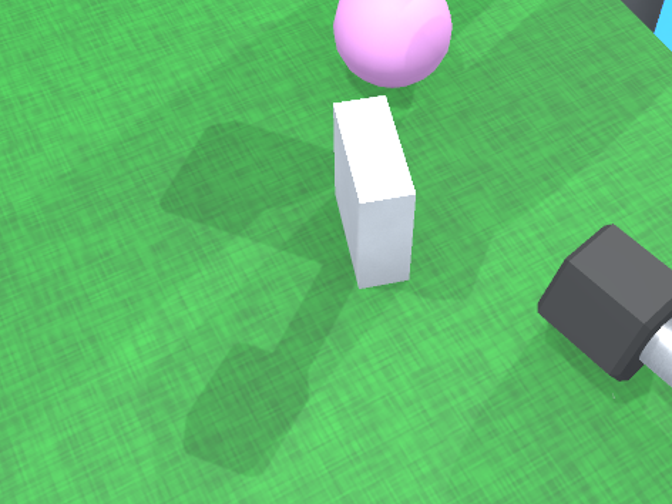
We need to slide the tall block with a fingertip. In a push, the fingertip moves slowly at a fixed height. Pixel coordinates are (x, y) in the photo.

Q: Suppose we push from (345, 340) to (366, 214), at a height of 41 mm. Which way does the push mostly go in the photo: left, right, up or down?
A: up

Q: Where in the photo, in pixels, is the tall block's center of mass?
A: (372, 193)

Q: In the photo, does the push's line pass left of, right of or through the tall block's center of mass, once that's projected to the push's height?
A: Through it

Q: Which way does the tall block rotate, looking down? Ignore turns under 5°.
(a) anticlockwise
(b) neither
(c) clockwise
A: b
